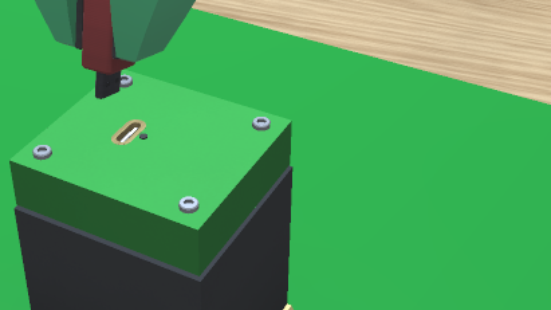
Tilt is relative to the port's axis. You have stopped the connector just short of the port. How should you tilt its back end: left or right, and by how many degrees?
Left, 7°
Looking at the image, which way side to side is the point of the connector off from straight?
Left
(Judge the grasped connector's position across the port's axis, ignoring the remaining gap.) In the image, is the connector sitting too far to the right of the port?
No
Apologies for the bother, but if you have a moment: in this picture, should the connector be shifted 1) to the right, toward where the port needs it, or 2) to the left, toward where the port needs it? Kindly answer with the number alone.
1
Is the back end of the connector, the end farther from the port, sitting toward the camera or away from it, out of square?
Away from it
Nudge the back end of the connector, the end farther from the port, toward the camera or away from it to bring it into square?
Toward the camera
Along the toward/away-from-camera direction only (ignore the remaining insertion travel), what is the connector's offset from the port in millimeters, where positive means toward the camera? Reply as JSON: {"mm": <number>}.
{"mm": -1.0}
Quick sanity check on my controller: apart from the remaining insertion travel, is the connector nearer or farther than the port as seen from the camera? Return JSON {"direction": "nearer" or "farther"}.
{"direction": "farther"}
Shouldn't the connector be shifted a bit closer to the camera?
Yes
